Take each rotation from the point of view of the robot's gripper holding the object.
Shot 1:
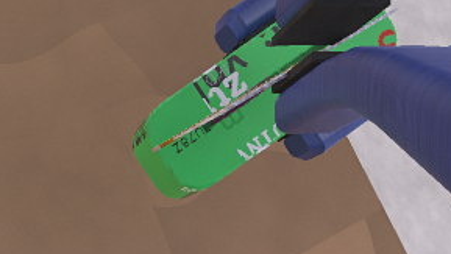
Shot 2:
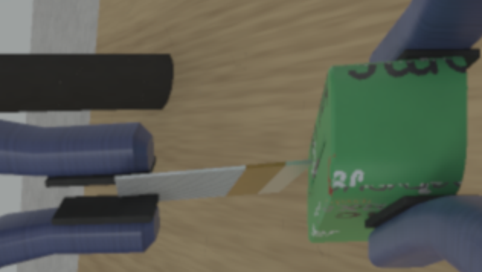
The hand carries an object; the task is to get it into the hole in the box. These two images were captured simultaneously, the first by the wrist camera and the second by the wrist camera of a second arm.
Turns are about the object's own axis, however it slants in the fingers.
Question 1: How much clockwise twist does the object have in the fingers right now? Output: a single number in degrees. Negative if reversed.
-30
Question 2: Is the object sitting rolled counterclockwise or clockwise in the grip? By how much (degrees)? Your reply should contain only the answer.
Counterclockwise, 30 deg
